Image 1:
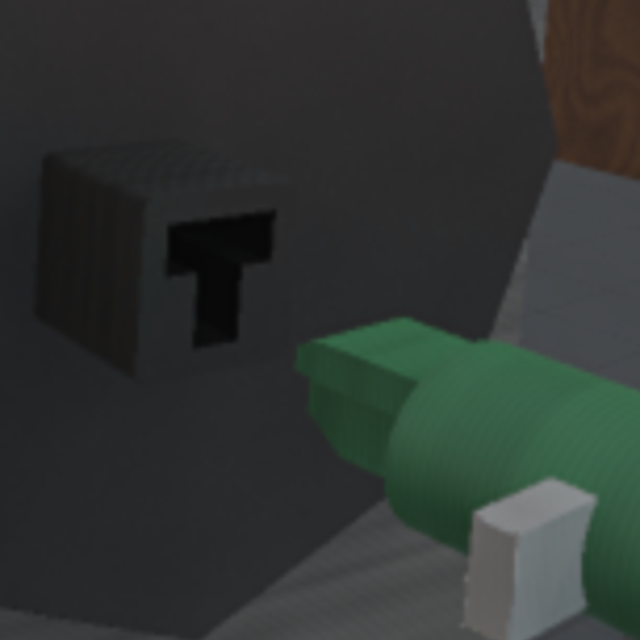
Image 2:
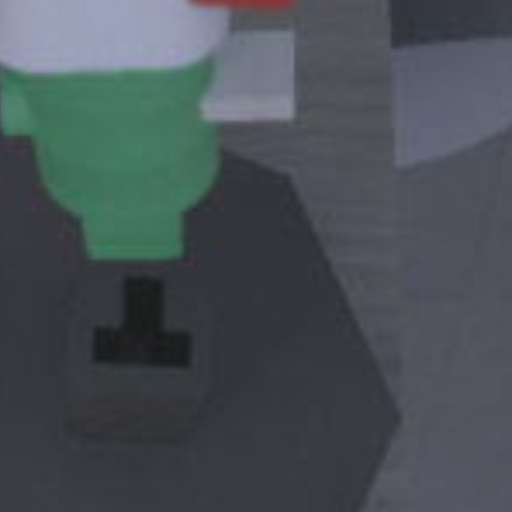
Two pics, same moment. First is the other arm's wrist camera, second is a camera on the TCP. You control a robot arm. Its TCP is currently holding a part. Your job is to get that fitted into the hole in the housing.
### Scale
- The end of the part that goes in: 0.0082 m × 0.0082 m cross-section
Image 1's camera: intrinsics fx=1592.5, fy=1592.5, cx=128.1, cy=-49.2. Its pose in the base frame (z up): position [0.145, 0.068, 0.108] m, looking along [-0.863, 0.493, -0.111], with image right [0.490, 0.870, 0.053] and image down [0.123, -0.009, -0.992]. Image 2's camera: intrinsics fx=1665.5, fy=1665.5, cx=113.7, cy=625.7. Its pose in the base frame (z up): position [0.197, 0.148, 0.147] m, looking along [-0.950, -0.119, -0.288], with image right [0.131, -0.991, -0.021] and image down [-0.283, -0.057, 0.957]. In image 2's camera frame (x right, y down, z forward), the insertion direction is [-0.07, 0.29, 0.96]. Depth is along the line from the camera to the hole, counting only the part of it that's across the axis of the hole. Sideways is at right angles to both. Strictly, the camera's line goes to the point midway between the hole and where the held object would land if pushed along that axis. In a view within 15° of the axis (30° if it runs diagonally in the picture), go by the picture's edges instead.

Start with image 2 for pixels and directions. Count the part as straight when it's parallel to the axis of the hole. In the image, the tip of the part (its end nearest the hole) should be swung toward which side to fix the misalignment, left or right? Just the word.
left
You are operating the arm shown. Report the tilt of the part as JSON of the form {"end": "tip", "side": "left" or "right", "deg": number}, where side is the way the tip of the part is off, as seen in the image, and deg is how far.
{"end": "tip", "side": "right", "deg": 8}
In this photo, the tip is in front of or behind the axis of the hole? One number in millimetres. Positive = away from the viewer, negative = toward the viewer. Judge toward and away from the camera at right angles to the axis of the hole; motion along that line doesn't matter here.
3.3
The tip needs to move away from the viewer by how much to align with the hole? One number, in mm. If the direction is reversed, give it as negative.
-3.3
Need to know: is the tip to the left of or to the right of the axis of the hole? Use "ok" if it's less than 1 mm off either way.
Left
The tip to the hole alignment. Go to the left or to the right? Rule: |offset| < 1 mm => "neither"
Right
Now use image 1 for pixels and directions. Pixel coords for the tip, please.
[318, 373]
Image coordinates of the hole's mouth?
[219, 281]
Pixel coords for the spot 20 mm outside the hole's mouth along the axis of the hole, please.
[418, 379]
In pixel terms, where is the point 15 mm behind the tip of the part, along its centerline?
[510, 455]
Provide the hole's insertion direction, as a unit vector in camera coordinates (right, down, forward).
[-0.55, -0.12, 0.83]
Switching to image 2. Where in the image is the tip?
[138, 236]
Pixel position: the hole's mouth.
[142, 321]
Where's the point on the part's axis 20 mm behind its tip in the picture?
[121, 104]
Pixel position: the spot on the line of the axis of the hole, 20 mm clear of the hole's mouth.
[162, 211]
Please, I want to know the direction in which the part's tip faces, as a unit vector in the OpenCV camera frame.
[0.08, 0.30, 0.95]
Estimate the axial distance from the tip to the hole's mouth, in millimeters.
9.7
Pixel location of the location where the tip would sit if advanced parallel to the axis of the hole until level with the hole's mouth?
[130, 287]
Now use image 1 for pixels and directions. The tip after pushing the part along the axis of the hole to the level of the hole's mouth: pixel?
[230, 326]
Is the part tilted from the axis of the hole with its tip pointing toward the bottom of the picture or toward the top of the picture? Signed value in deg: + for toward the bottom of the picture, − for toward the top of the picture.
4
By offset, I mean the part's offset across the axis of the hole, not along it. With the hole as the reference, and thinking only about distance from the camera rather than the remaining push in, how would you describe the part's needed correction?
Closer to the camera
